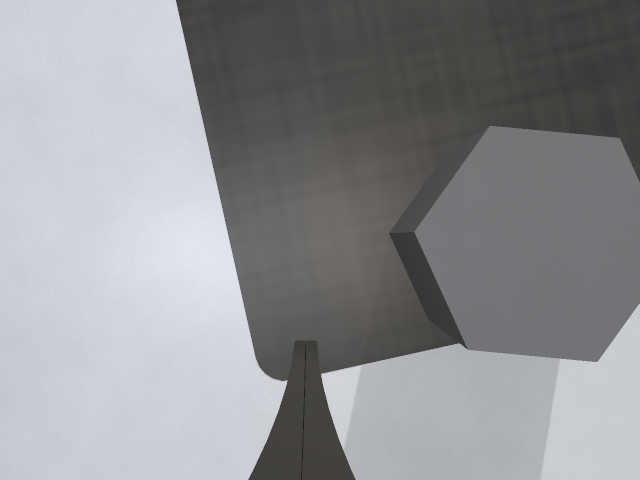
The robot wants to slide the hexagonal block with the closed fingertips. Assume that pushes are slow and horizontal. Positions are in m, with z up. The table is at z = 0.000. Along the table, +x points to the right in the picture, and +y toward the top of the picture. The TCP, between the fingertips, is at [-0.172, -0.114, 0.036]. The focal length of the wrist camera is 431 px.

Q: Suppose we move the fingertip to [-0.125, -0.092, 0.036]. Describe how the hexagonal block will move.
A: It slides along with almost no turn.

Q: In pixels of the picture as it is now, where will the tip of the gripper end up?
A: [475, 266]

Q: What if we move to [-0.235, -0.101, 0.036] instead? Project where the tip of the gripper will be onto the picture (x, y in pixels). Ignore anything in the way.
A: [83, 297]

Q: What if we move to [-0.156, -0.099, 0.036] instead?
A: [363, 291]

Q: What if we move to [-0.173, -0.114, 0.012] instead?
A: [305, 327]

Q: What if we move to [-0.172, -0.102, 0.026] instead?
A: [307, 294]

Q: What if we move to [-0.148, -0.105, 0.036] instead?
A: [393, 313]
